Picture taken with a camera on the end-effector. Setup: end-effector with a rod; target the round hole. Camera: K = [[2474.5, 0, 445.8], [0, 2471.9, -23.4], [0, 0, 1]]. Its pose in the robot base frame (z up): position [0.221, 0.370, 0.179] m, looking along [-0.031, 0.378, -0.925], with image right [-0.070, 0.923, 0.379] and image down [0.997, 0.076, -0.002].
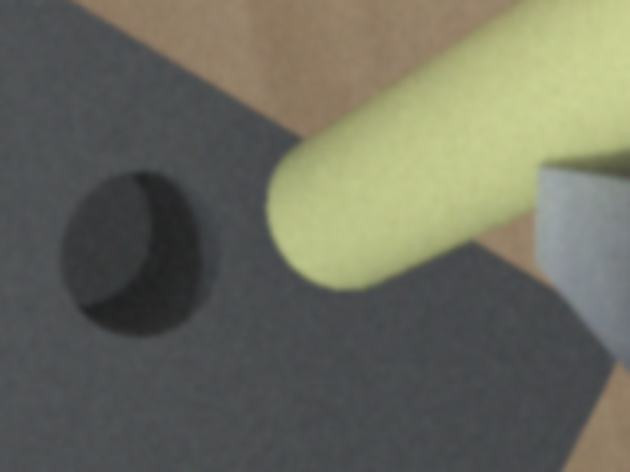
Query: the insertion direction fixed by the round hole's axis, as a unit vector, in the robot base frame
[0.00, 0.00, -1.00]
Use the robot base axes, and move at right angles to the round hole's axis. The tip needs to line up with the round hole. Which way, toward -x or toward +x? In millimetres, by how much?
+x, 4 mm
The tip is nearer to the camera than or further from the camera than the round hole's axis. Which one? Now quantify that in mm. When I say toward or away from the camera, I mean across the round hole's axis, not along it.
Further, 11 mm
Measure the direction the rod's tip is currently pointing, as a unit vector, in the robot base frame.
[0.27, 0.02, -0.96]
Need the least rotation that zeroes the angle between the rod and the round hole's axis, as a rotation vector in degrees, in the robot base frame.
[-1, 15, 0]
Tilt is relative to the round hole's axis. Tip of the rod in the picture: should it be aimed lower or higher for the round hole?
higher
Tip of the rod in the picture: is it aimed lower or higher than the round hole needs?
lower
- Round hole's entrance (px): (142, 254)
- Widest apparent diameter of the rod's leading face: 160 px
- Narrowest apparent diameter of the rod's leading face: 147 px
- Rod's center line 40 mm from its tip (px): (612, 59)
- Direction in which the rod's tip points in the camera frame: [-0.37, 0.27, 0.89]
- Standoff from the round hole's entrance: 3 mm
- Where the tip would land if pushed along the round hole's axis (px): (328, 205)
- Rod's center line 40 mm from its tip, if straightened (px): (622, 278)
